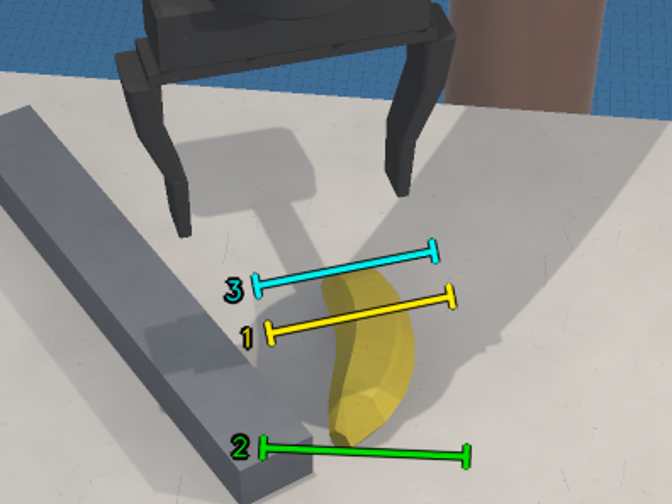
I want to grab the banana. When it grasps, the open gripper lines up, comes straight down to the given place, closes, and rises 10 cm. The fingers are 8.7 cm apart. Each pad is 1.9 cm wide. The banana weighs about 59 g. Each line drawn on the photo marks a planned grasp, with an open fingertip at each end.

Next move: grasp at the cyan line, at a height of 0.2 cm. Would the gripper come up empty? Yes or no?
Yes
